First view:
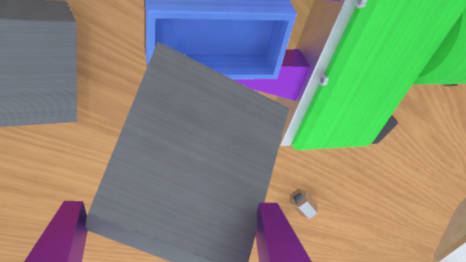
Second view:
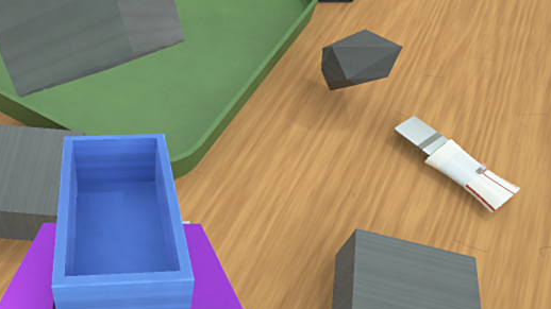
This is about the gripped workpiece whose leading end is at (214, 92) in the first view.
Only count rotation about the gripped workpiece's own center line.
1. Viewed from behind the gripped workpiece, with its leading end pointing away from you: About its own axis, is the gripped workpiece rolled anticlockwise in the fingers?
No
